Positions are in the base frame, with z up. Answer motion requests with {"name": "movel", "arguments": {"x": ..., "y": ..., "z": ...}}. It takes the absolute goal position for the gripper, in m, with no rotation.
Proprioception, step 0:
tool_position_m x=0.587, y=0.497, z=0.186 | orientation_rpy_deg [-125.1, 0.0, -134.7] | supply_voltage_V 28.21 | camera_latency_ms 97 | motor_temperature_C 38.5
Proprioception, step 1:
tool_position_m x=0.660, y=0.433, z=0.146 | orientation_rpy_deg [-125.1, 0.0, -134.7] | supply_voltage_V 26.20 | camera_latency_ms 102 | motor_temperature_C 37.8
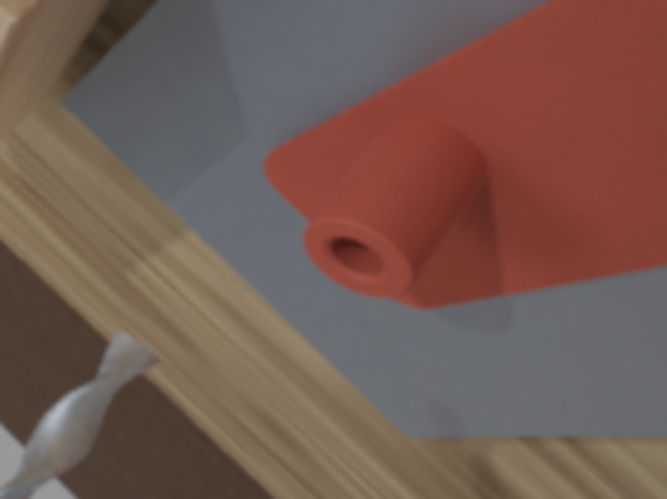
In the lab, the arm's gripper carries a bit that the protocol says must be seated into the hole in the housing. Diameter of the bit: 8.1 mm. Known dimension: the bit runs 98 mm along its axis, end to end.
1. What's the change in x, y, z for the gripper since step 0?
x=0.073, y=-0.064, z=-0.040
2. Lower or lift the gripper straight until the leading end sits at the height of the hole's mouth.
{"name": "movel", "arguments": {"x": 0.660, "y": 0.433, "z": 0.102}}
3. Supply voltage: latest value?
26.20 V
